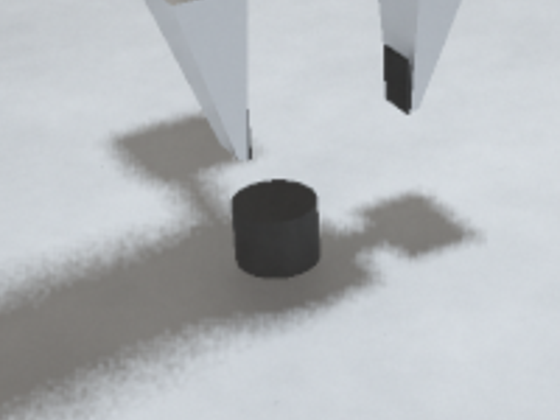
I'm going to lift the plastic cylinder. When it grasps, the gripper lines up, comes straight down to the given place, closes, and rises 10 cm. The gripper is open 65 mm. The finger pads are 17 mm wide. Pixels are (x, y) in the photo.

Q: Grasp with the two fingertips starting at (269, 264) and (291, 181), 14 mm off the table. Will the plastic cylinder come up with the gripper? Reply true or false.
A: true
